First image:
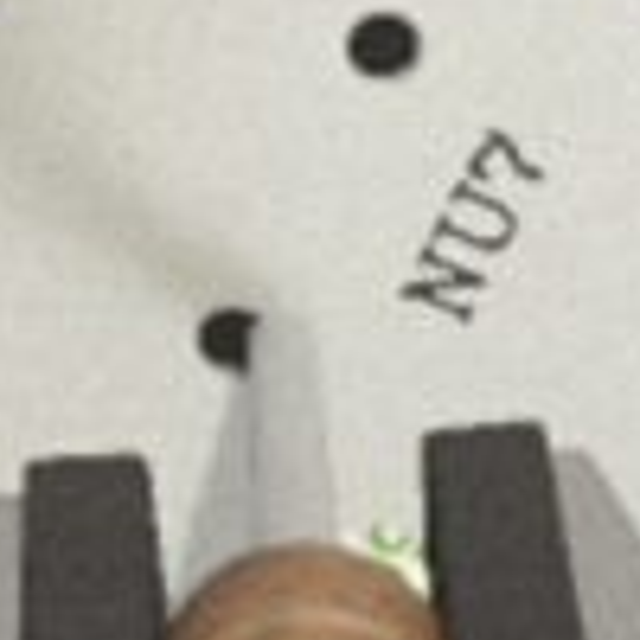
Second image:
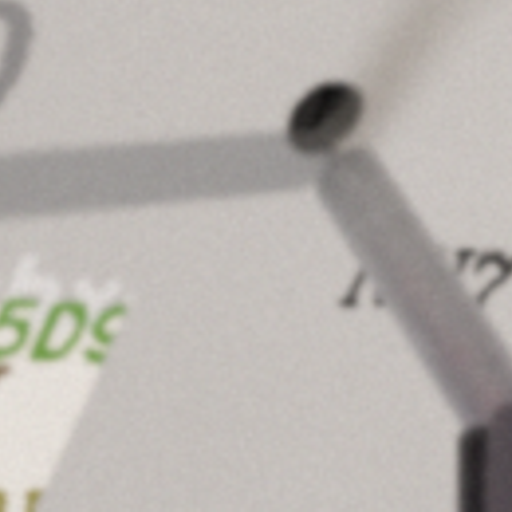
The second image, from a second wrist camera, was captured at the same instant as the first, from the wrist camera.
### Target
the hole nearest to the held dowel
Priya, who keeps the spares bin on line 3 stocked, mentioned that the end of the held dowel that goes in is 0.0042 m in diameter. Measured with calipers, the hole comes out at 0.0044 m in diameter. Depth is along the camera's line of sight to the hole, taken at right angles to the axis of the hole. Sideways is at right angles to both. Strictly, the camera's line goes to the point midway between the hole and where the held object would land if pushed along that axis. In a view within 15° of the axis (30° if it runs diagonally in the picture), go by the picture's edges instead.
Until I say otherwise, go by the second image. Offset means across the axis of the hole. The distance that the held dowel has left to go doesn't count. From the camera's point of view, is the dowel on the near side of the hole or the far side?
The far side.

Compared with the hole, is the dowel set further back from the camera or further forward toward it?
Further back

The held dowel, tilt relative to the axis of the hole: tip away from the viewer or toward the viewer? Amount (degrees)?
Away, 0.4°
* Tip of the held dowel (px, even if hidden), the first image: (283, 342)
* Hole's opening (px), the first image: (231, 344)
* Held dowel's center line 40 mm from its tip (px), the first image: (300, 618)
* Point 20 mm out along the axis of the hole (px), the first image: (236, 466)
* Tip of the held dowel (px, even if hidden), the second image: (346, 174)
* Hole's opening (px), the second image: (325, 117)
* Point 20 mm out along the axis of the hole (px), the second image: (476, 352)
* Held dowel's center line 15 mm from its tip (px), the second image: (459, 347)
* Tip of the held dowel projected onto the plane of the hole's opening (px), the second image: (335, 157)
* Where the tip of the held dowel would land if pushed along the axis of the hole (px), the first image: (282, 333)
